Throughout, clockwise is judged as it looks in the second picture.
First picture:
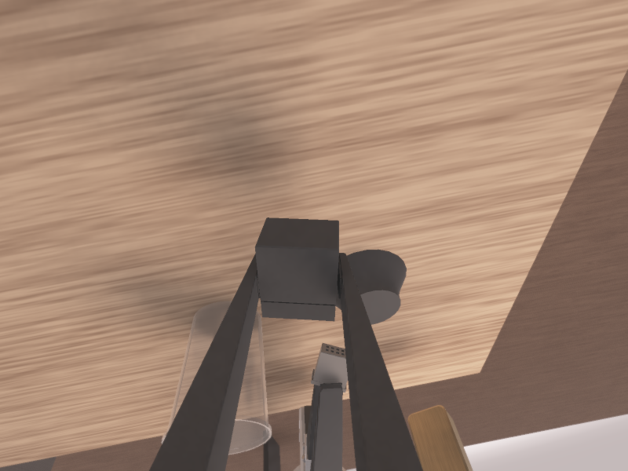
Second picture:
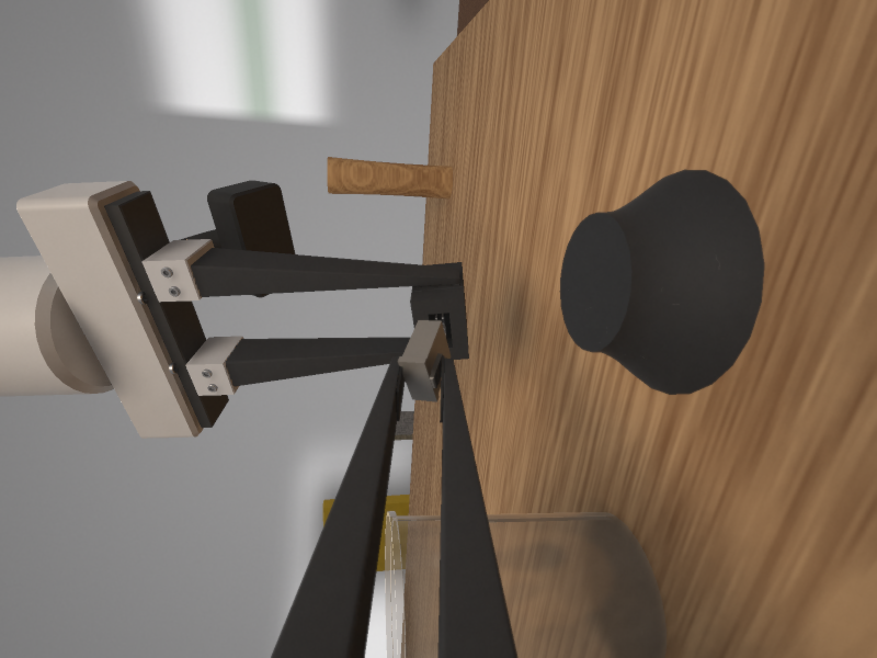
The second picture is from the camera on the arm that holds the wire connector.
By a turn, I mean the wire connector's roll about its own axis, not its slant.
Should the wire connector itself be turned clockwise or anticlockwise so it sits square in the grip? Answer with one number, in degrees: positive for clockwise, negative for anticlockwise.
14

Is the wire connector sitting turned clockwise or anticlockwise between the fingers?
Anticlockwise

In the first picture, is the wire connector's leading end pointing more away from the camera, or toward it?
Toward
